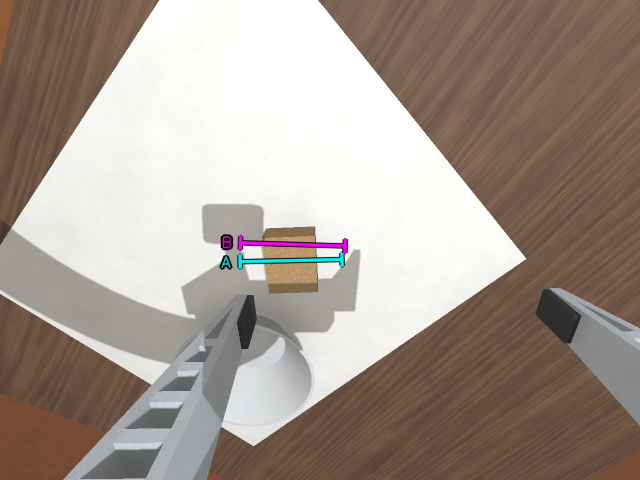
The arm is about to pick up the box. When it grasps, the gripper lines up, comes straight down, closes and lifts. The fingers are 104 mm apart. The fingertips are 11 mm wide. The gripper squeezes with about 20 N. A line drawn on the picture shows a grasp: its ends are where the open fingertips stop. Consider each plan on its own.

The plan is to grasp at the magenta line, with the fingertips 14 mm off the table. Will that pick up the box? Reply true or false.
true

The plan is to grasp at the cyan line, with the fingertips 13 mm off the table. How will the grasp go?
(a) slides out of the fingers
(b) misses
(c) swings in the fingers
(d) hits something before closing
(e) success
e
